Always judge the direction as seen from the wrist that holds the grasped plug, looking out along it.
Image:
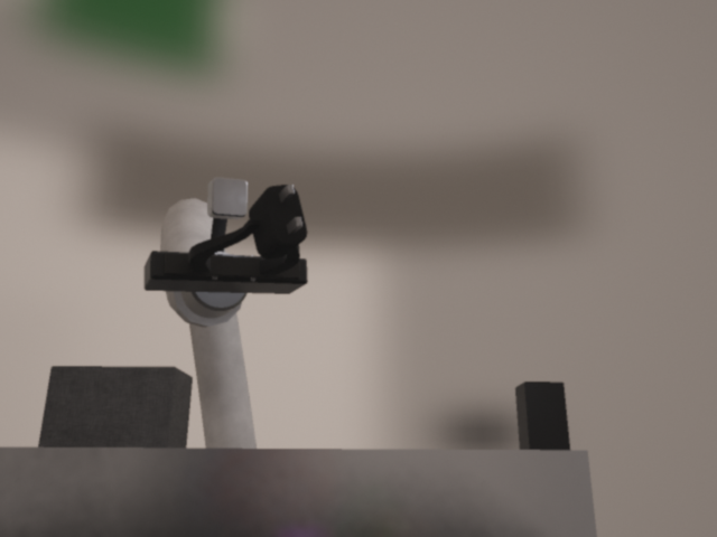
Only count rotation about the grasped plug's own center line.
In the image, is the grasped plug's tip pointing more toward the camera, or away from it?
toward
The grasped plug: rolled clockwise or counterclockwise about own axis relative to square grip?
clockwise
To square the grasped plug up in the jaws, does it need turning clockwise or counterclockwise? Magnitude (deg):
12° counterclockwise
